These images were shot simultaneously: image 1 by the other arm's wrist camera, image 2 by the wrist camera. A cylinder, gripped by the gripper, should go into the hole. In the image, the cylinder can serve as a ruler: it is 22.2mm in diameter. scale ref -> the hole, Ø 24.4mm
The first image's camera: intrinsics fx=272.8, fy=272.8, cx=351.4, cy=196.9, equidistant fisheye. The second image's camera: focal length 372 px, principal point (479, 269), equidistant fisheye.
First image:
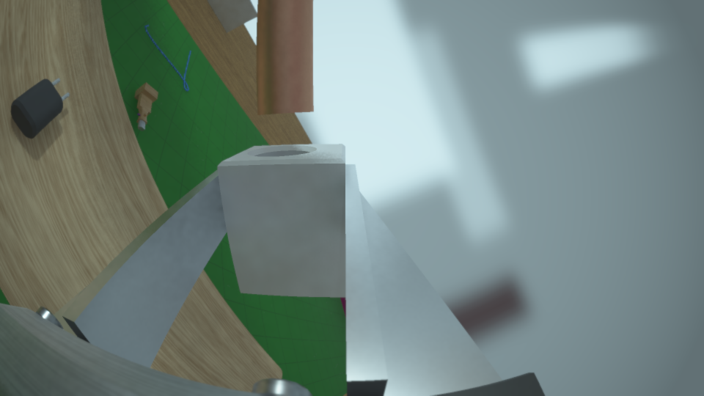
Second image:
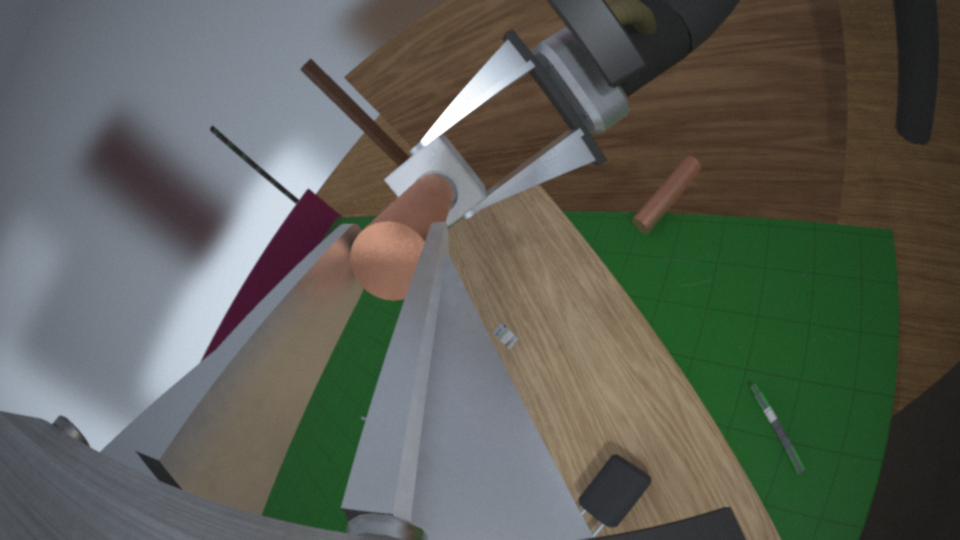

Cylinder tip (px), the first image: (285, 113)
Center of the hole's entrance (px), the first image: (282, 150)
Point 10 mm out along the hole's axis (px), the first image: (281, 125)
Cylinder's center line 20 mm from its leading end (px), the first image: (284, 63)
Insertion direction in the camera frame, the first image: [0.00, 0.95, 0.32]
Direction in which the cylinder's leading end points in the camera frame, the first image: [0.01, 0.95, 0.31]
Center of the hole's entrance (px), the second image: (436, 195)
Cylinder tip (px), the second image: (431, 195)
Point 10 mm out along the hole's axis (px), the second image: (434, 198)
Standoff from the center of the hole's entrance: 15.0 mm
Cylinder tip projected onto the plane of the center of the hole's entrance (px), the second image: (434, 190)
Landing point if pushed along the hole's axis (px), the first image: (287, 150)
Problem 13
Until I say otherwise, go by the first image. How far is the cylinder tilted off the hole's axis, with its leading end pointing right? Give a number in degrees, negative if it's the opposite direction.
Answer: 1
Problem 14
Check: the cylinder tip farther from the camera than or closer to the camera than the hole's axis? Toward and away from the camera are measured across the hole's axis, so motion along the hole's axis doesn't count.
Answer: Closer
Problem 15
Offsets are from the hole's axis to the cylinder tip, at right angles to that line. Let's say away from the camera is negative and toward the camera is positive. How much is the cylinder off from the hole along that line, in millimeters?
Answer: +1.4 mm
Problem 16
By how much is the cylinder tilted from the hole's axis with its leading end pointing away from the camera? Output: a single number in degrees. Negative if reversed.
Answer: -1
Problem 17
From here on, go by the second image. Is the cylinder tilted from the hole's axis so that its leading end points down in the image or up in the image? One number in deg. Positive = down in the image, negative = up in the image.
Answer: -1
